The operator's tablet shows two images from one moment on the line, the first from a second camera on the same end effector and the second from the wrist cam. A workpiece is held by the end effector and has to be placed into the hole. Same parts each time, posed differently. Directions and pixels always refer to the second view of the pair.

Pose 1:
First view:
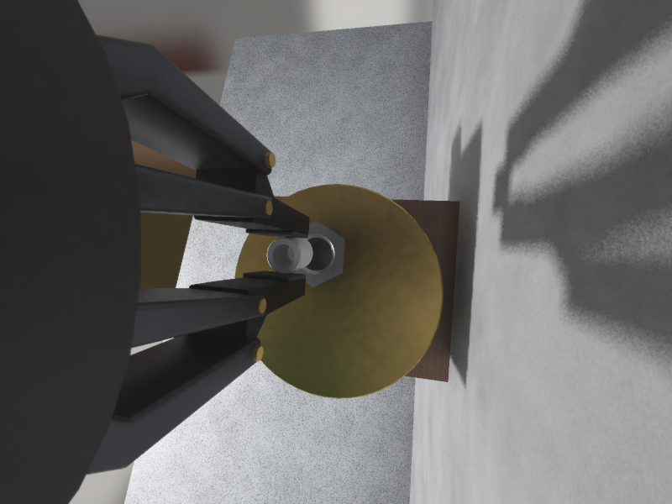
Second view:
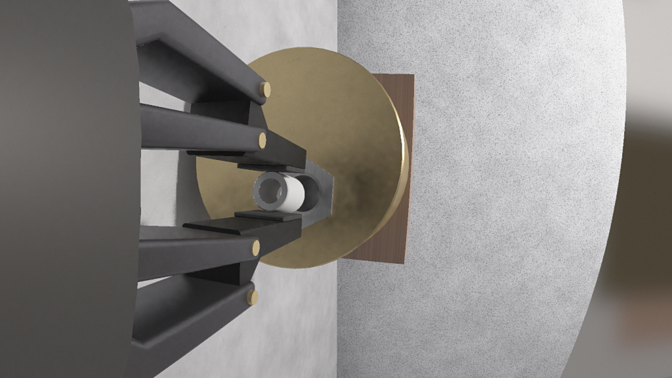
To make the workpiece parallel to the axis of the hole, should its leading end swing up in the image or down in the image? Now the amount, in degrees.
5.2° up
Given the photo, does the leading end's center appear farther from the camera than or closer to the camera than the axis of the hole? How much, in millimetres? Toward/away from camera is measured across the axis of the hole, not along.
2.6 mm closer
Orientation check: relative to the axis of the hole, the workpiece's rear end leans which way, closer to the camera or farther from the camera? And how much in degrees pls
0.1° closer
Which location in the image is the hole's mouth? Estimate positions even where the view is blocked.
(301,193)
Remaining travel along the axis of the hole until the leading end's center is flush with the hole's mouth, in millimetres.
25.0 mm

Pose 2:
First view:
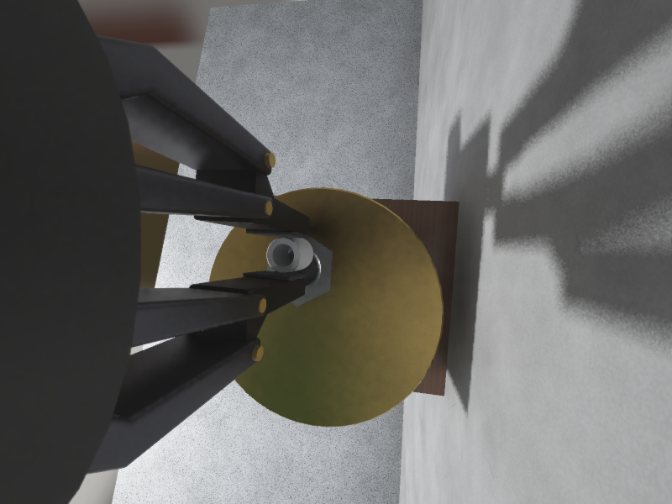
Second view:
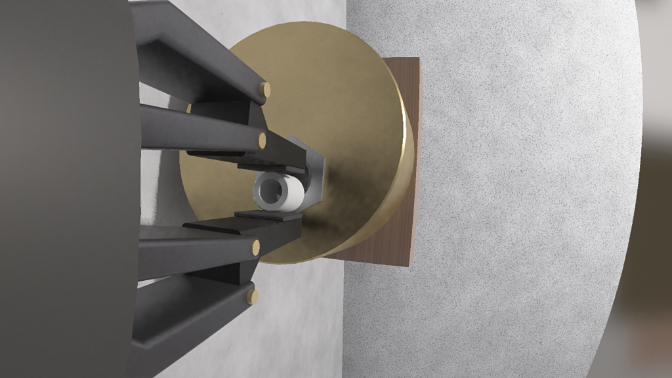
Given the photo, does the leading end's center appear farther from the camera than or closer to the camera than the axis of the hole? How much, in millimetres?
1.7 mm closer
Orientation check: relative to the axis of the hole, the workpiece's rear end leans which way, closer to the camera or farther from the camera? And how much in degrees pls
3.6° closer
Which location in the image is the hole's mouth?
(287,176)
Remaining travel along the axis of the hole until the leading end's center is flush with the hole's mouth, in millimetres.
0.7 mm
